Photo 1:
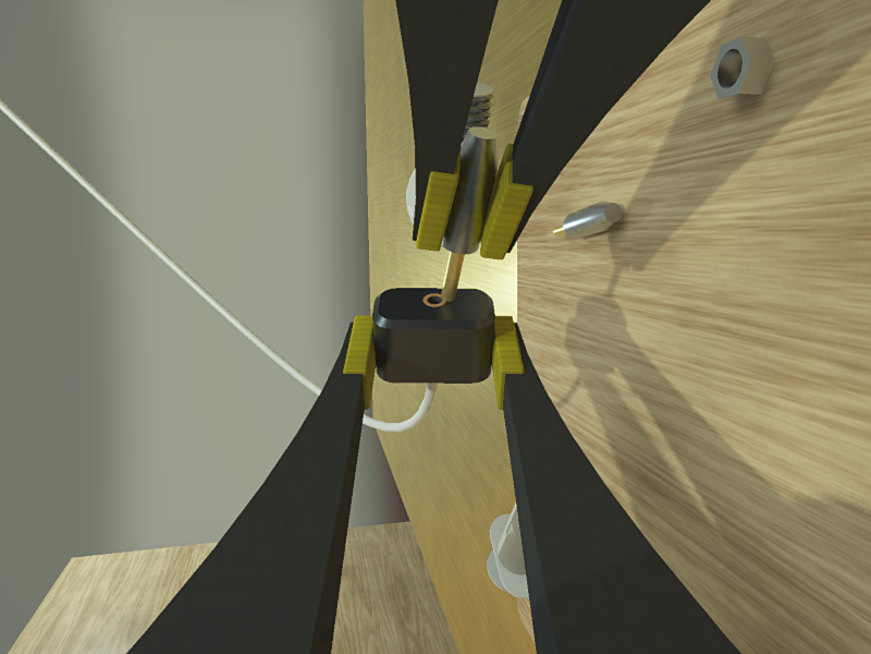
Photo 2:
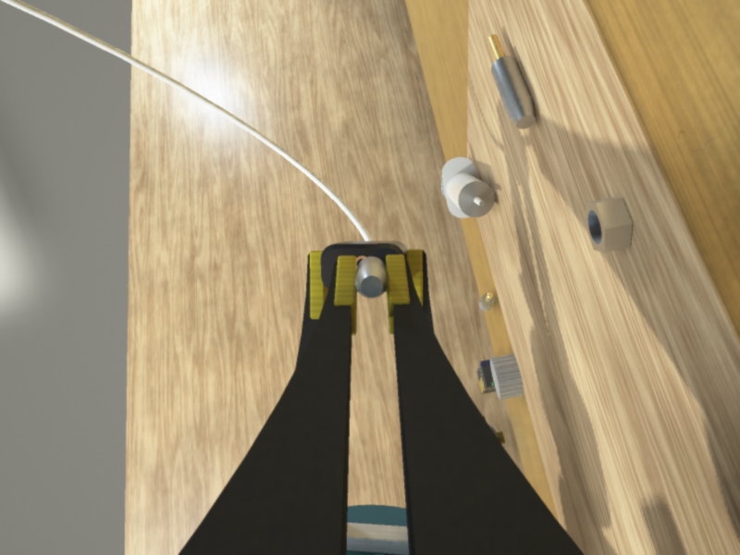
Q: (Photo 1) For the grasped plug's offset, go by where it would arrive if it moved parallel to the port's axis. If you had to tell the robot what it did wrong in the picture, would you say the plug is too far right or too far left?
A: I'd say it's too far right.
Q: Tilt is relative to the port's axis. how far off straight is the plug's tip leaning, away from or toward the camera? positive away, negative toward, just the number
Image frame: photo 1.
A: +3°
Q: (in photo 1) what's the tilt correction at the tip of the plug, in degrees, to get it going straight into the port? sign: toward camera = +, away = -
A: +3°
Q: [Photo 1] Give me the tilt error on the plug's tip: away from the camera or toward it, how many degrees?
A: Away from the camera, 3°
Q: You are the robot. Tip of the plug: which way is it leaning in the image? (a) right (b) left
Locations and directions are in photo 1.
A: b
